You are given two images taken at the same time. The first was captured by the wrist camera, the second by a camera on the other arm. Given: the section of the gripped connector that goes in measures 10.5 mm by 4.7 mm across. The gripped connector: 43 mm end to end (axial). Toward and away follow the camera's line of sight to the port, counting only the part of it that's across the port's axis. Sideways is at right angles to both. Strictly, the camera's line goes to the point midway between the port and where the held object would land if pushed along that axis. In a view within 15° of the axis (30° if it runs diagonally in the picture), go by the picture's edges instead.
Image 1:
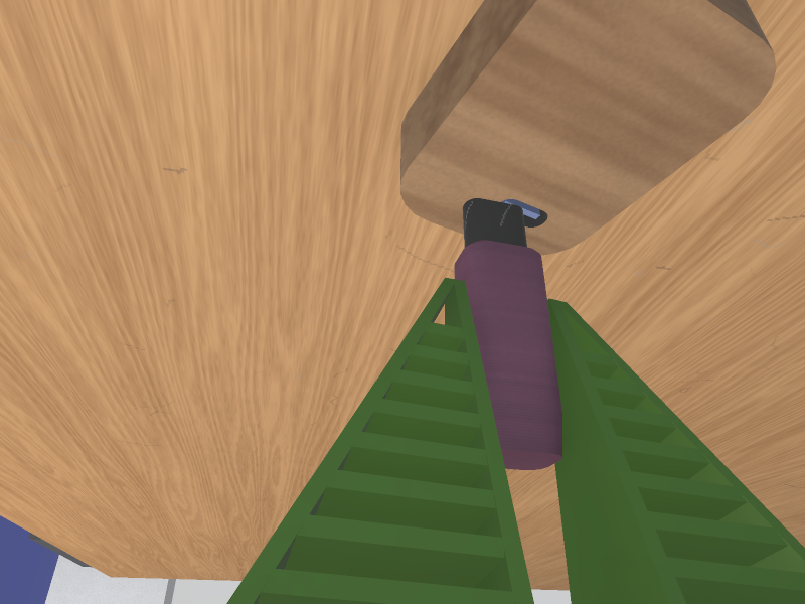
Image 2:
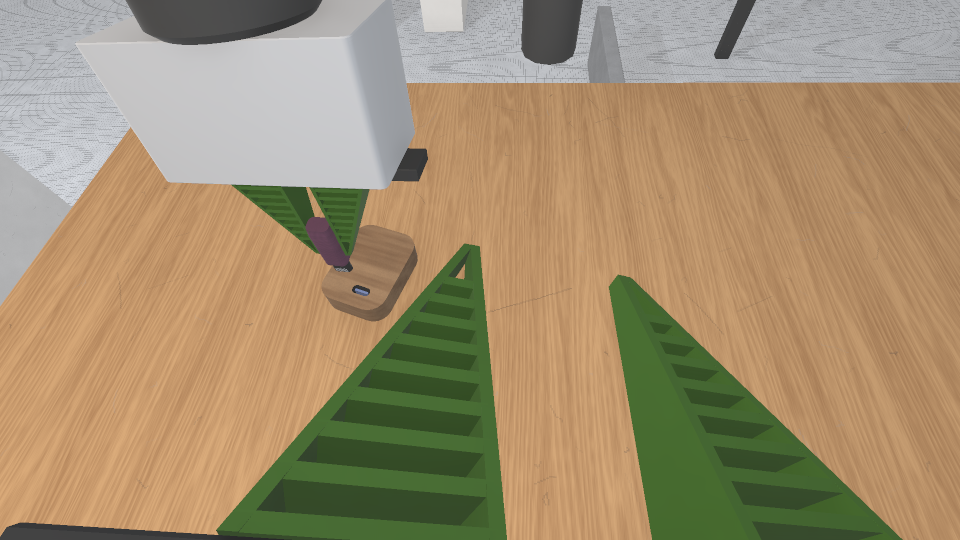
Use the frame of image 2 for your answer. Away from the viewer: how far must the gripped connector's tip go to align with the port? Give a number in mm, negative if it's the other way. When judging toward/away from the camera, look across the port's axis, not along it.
-13.3

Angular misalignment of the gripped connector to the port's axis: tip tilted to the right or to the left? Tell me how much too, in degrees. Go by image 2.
1° right

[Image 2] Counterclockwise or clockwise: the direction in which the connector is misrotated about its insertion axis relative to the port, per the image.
counterclockwise

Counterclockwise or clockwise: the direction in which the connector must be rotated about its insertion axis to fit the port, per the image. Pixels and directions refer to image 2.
clockwise

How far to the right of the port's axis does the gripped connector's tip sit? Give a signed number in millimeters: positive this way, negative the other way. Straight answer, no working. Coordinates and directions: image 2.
-2.4

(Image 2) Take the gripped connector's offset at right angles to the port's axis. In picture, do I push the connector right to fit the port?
Yes

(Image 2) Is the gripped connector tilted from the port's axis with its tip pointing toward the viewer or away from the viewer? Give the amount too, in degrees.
1° away
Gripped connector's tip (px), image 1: [492, 209]
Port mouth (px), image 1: [521, 213]
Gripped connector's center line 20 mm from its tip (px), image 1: [501, 312]
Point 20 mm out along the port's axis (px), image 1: [533, 301]
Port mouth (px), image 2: [361, 290]
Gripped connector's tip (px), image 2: [344, 268]
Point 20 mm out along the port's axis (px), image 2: [351, 272]
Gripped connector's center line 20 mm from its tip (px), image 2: [332, 249]
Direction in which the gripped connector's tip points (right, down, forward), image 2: [0.05, 0.51, 0.86]
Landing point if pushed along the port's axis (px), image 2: [348, 276]
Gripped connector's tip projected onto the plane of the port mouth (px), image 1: [489, 172]
